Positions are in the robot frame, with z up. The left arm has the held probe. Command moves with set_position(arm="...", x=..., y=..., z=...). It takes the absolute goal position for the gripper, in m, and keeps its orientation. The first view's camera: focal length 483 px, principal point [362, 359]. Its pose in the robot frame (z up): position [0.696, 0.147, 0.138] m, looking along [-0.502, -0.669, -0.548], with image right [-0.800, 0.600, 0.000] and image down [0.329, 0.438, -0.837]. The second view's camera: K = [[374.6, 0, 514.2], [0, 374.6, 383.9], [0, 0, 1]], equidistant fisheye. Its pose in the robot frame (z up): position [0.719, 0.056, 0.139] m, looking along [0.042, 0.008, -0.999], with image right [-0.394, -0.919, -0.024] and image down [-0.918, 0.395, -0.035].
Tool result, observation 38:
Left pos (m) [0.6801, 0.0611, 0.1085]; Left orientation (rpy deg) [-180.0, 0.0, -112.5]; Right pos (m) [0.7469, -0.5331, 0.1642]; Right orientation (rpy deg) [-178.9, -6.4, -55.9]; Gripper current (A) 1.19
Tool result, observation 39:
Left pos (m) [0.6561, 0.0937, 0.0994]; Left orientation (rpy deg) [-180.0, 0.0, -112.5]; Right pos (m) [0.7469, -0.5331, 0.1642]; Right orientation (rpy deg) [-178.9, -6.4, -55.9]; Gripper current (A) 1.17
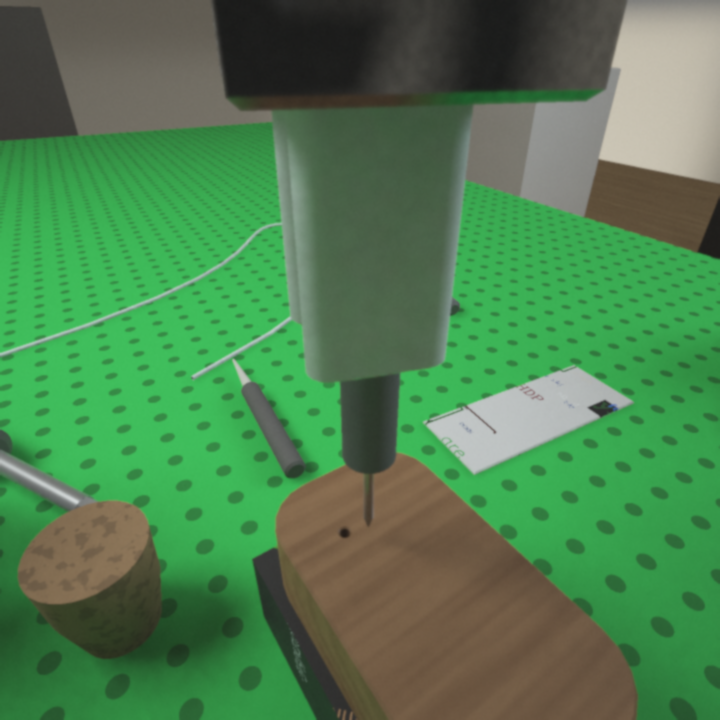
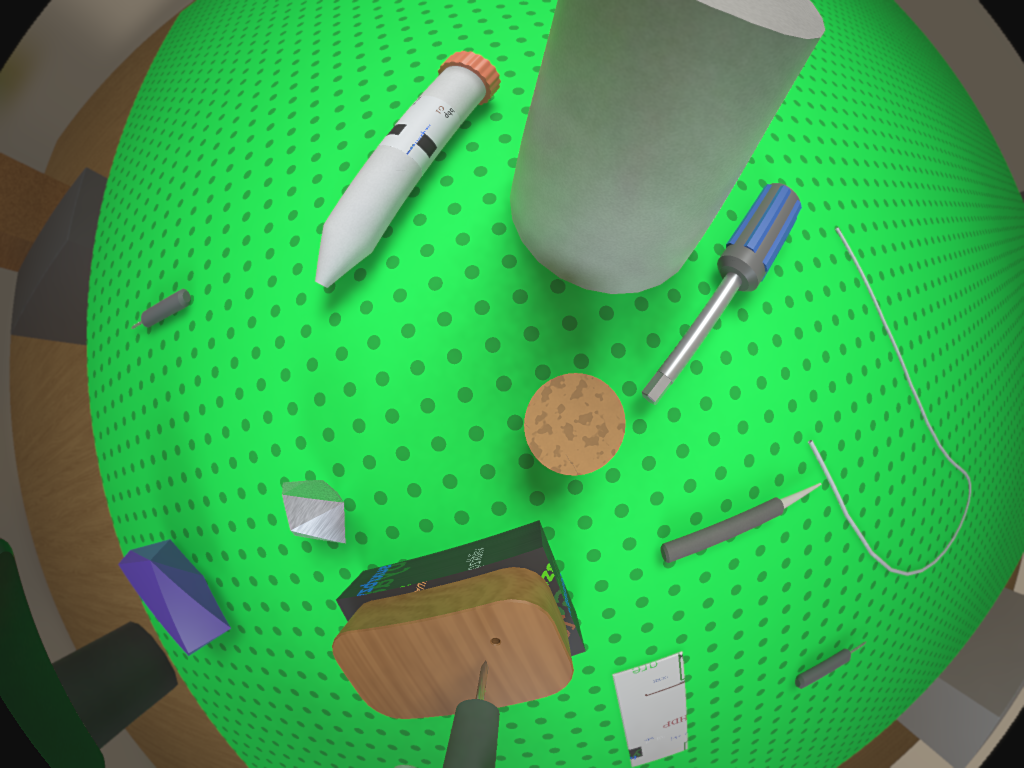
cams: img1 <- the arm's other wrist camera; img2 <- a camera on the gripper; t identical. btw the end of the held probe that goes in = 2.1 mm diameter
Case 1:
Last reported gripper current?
1.17 A
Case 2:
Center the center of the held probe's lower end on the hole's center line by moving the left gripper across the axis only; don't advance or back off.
set_position(arm="left", x=0.6593, y=0.0895, z=0.0994)
